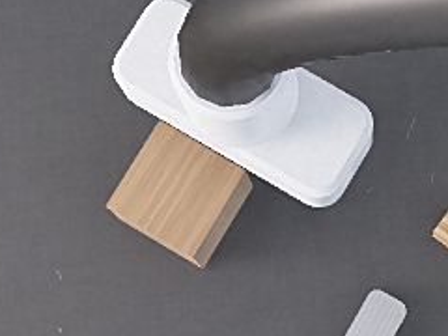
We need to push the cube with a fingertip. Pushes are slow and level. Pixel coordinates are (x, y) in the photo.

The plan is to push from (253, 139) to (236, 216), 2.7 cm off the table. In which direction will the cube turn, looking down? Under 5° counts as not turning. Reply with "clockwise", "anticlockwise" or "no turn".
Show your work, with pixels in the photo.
In the photo, it goes mostly down.
The center of mass is at (181, 196).
The push's line passes right of the center of mass.
Pushing down, right of the center of mass, turns it clockwise.
Answer: clockwise
